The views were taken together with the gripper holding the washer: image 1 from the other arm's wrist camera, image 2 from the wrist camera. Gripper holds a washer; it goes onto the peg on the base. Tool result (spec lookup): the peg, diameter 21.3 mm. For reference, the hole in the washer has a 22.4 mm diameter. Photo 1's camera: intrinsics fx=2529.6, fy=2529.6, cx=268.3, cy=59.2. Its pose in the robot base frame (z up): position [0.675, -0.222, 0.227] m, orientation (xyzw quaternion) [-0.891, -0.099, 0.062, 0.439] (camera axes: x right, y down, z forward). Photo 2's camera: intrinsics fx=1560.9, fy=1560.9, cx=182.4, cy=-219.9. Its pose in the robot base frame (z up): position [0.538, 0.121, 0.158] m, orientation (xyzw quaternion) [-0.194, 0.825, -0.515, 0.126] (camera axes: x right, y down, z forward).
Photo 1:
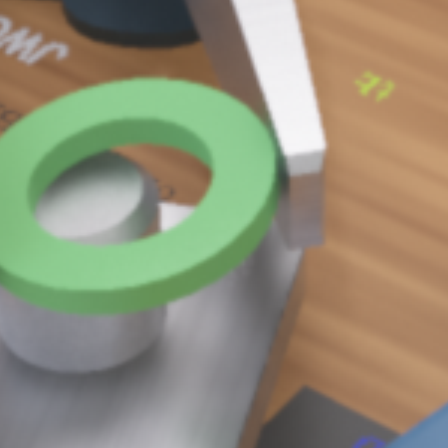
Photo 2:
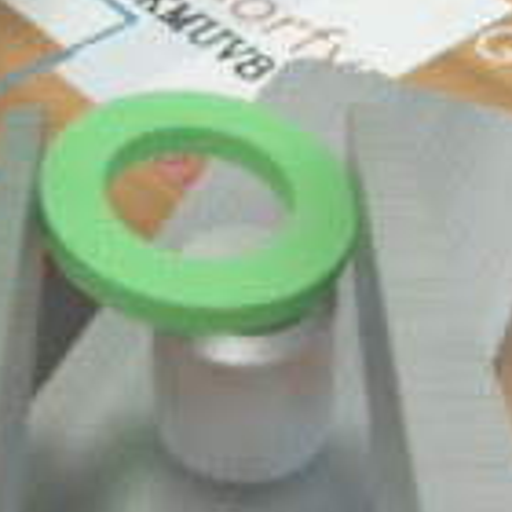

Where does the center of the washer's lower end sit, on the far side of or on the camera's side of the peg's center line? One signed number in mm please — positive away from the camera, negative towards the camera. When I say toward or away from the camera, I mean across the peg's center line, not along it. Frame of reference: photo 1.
-7

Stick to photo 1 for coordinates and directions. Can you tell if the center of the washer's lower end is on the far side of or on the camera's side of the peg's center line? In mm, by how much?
Camera's side, 7 mm

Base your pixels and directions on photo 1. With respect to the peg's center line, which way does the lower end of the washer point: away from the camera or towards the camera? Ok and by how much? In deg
Away, 1 deg

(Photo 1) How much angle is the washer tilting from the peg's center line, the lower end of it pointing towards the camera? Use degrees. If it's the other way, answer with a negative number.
-1

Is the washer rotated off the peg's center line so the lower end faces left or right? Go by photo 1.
Right

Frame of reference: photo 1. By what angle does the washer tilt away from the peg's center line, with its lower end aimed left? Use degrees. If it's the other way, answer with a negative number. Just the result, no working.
-7
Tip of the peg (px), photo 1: [70, 189]
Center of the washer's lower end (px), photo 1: [126, 206]
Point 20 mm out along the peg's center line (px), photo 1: [58, 58]
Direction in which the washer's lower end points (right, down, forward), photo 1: [0.14, 0.77, 0.62]
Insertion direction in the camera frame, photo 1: [0.02, 0.79, 0.61]
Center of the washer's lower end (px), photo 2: [194, 216]
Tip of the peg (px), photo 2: [244, 278]
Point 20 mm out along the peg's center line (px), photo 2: [245, 137]
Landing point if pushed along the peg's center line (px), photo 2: [194, 232]
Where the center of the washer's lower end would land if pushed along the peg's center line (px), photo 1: [127, 221]

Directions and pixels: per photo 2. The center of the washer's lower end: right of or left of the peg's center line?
Left

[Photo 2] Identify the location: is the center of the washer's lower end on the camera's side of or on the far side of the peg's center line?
Far side

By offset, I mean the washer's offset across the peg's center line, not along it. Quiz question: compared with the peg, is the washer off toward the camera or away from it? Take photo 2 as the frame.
Away from it
